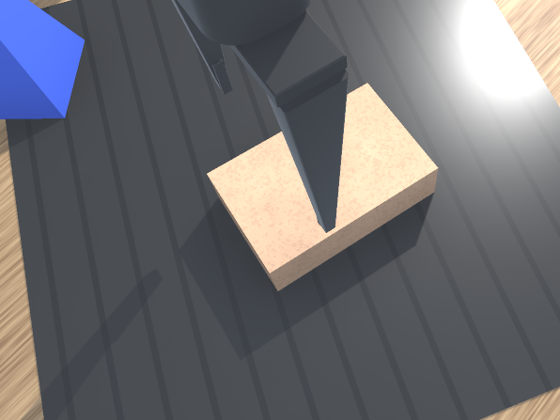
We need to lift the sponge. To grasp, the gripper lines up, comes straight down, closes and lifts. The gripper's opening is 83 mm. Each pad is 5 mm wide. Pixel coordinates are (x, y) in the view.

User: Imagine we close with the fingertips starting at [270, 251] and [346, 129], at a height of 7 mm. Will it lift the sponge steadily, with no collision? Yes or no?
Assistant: No
